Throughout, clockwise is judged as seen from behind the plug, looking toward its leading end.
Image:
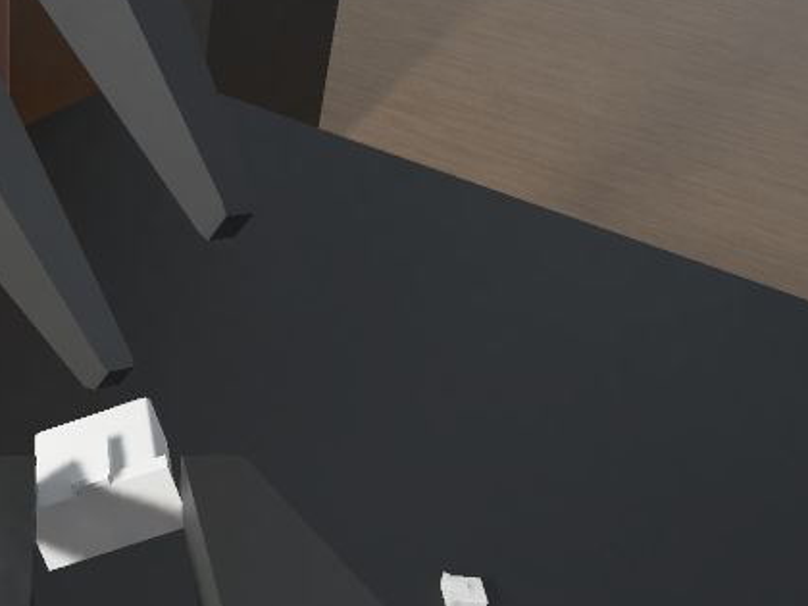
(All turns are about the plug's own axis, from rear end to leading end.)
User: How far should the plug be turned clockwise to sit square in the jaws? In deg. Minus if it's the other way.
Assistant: 21

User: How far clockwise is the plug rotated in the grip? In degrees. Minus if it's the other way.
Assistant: -21
